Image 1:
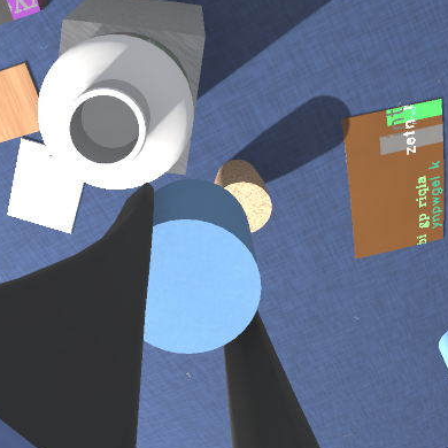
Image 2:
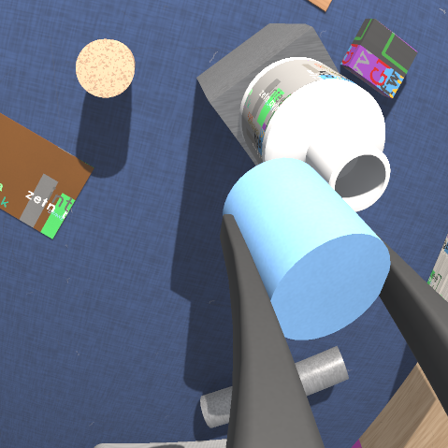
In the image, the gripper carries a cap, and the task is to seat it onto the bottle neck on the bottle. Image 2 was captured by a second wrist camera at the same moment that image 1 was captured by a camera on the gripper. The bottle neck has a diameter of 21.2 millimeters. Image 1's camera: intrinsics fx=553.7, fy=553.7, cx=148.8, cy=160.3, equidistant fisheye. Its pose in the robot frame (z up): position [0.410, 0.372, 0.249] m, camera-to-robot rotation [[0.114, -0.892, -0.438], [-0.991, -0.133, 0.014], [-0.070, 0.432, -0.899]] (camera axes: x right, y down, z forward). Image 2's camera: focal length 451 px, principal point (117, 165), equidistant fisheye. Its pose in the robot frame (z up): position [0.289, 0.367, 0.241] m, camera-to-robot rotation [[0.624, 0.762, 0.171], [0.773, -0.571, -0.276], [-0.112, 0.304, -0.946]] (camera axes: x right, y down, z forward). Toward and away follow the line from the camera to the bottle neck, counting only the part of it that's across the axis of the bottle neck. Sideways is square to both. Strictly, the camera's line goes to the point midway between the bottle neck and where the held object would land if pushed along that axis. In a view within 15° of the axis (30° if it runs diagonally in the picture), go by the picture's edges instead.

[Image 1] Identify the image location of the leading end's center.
(192, 234)
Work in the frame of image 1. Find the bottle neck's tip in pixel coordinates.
(104, 129)
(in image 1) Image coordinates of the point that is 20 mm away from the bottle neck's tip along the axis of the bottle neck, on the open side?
(92, 148)
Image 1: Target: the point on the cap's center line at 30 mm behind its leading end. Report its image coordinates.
(187, 286)
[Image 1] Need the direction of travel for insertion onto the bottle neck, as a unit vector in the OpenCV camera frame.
[0.05, -0.25, 0.97]
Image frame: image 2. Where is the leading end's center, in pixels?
(273, 207)
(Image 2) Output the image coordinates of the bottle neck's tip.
(360, 182)
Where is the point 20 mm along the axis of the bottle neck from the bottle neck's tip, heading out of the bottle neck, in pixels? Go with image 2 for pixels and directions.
(394, 219)
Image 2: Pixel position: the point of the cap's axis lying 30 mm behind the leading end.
(328, 285)
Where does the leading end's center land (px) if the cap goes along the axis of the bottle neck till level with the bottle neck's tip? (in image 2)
(261, 184)
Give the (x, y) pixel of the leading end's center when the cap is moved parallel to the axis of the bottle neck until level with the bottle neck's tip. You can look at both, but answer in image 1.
(191, 217)
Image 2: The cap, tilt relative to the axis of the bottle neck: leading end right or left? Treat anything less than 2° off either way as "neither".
left
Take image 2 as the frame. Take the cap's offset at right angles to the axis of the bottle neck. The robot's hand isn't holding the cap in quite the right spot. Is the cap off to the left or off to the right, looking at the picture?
It's off to the left.
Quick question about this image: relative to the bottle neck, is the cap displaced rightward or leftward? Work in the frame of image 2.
It's displaced leftward.
